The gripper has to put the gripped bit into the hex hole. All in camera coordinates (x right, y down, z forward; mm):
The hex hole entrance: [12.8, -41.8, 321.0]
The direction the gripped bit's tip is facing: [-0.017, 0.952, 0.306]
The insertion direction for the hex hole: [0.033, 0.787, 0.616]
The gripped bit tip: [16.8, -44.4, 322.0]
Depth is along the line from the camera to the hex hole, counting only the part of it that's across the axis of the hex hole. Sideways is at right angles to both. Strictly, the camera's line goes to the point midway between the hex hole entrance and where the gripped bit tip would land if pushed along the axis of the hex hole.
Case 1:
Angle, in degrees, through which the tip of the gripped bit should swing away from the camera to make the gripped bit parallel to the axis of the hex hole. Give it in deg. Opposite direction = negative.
20
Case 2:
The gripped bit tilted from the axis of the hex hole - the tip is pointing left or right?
Left
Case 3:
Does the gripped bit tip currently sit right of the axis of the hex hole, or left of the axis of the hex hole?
Right
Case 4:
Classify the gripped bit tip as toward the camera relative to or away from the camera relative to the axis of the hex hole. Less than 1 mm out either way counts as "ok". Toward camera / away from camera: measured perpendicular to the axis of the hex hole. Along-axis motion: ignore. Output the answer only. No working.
Away
